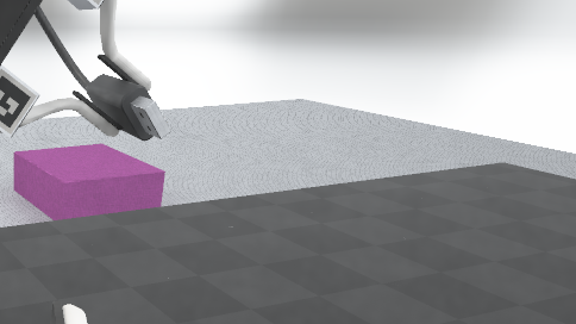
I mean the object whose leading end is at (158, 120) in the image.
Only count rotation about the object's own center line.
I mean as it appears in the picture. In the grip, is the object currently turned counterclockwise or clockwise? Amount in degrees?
clockwise, 18°

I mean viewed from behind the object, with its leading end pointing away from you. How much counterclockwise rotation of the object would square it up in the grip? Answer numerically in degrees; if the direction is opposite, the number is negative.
-18

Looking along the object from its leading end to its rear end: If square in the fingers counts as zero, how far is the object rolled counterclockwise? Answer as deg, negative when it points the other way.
-18

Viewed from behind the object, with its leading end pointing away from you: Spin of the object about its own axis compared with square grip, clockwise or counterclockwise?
counterclockwise
